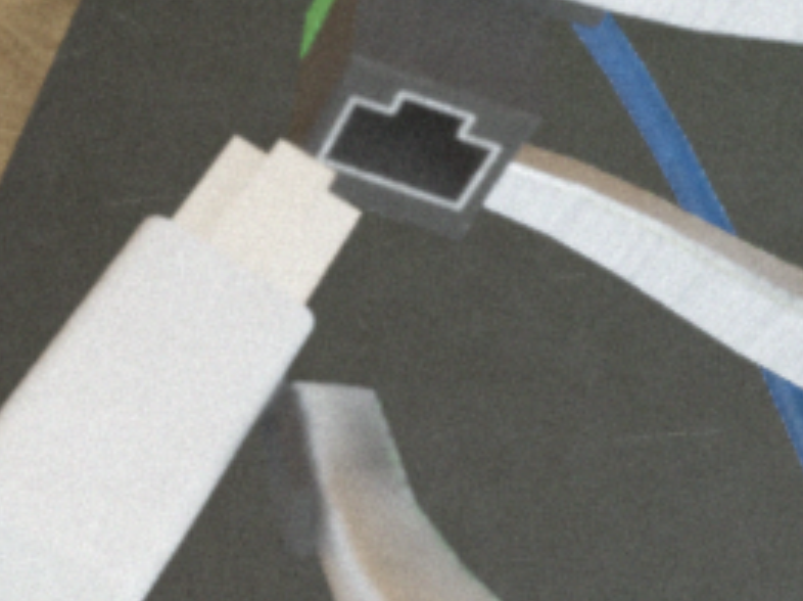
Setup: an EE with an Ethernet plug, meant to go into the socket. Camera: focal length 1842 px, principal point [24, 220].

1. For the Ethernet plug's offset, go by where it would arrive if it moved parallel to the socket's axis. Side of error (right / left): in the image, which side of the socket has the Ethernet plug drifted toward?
Left
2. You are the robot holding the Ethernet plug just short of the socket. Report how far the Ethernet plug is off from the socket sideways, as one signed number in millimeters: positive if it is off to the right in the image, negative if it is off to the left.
-10 mm
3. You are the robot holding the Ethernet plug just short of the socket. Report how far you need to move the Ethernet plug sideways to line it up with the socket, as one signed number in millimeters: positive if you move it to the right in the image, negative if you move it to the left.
+10 mm
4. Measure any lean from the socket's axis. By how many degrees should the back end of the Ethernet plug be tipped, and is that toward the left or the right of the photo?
17°, toward the right.
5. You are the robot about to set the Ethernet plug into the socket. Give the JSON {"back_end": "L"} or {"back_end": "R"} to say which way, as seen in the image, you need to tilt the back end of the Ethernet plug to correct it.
{"back_end": "R"}
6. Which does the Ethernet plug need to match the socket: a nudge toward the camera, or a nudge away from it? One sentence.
It needs a nudge away from the camera.
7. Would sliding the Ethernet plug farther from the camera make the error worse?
No
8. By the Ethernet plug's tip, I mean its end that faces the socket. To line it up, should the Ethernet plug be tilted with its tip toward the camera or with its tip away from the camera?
Tilt it 5° with its tip toward the camera.
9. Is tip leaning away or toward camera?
away
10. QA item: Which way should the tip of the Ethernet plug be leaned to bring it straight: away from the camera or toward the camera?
The tip should be leaned 5° toward the camera.
